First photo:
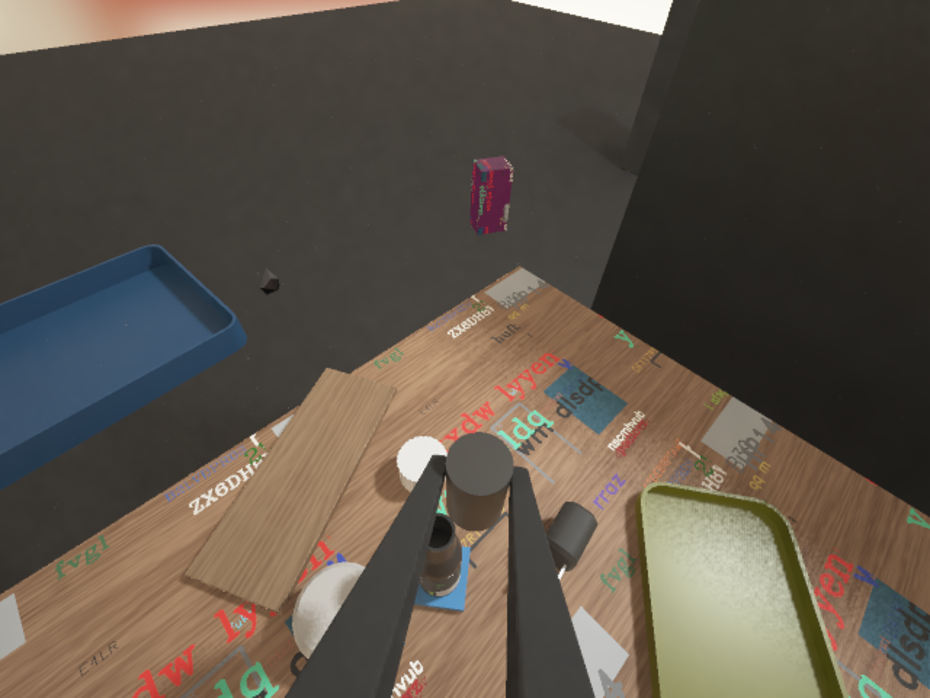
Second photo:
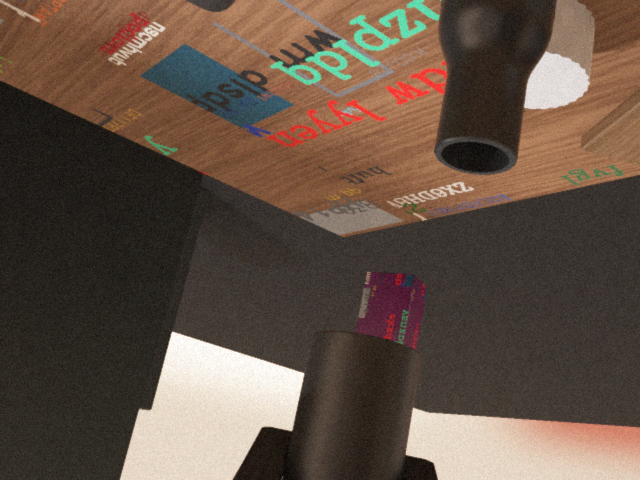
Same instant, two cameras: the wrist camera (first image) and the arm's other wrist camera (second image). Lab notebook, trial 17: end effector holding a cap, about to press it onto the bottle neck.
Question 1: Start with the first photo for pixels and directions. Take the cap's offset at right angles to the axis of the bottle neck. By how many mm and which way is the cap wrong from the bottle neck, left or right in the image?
14.5 mm right
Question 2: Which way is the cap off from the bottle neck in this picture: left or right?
right
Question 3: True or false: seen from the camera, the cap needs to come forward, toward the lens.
False
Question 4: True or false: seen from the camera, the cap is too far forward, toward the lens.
True
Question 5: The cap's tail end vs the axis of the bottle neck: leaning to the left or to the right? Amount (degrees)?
0 deg
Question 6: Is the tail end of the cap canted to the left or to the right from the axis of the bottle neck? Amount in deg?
0 deg
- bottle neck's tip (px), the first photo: (436, 531)
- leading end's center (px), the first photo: (474, 502)
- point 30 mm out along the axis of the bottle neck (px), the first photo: (435, 506)
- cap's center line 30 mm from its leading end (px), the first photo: (479, 464)
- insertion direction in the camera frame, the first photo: [-0.03, 0.66, 0.75]
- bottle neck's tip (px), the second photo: (474, 157)
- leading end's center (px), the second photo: (366, 345)
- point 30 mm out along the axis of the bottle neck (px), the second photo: (453, 298)
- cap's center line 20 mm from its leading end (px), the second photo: (346, 455)
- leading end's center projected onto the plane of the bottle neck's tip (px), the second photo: (403, 142)
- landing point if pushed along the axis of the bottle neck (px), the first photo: (469, 539)
